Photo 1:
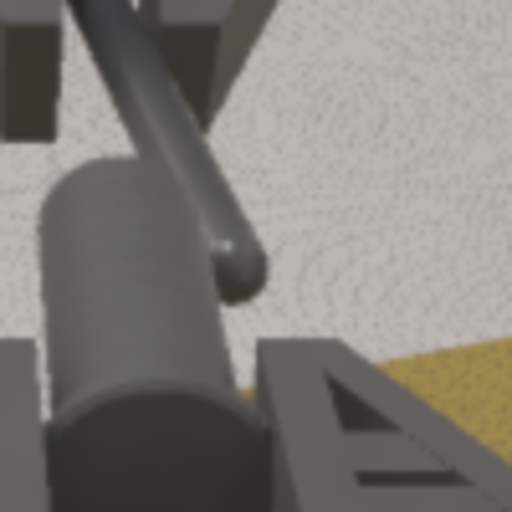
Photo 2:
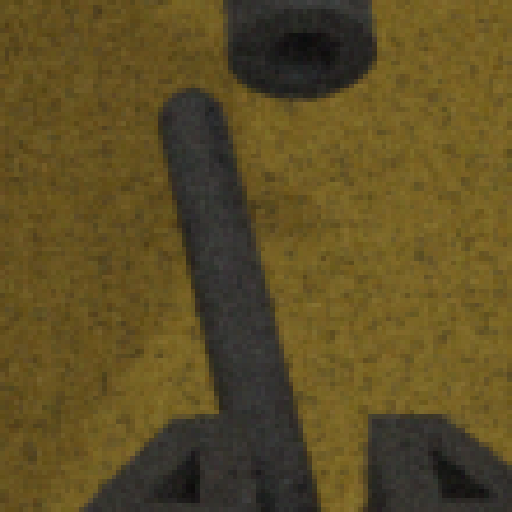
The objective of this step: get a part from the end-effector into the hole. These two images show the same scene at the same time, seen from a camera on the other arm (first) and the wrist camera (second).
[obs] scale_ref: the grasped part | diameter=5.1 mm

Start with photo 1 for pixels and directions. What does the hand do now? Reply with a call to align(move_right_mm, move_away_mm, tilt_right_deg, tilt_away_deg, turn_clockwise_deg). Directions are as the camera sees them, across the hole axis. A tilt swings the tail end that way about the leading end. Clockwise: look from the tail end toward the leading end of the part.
align(-7.1, -6.0, 8, 3, 0)
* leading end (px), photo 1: (241, 287)
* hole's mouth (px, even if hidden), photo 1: (119, 228)
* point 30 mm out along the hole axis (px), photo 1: (91, 39)
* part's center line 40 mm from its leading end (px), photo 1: (110, 27)
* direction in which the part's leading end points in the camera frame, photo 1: [0.15, 0.35, -0.92]
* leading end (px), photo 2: (186, 96)
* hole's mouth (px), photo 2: (301, 55)
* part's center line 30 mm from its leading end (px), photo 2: (269, 461)
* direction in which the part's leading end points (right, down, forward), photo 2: [-0.15, -0.74, 0.65]
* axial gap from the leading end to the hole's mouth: 0.2 mm
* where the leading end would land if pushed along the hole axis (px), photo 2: (186, 94)
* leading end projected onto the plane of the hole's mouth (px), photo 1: (241, 289)
